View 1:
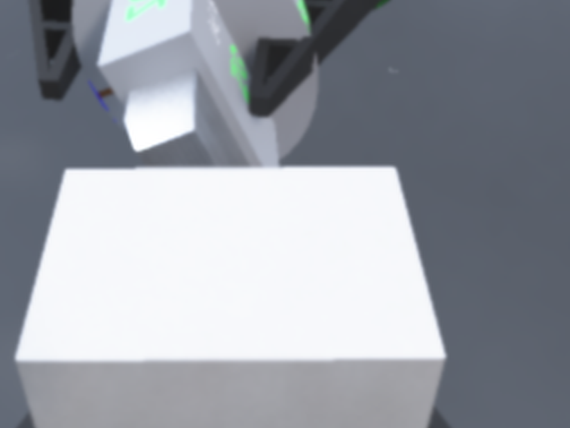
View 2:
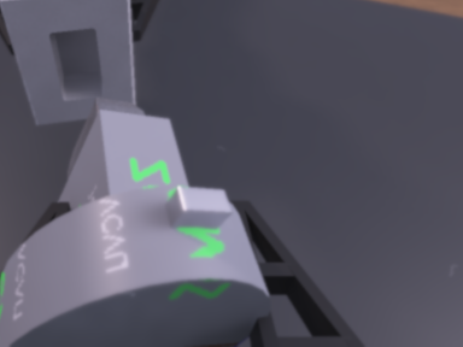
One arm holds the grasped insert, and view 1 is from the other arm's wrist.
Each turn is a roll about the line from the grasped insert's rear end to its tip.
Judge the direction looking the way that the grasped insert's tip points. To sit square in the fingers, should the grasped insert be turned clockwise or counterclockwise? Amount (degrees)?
counterclockwise, 23°

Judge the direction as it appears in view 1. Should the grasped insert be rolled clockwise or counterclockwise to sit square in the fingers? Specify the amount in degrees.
clockwise, 23°

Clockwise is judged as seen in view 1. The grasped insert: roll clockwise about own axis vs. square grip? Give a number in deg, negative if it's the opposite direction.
-23

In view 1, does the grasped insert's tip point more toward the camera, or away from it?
toward
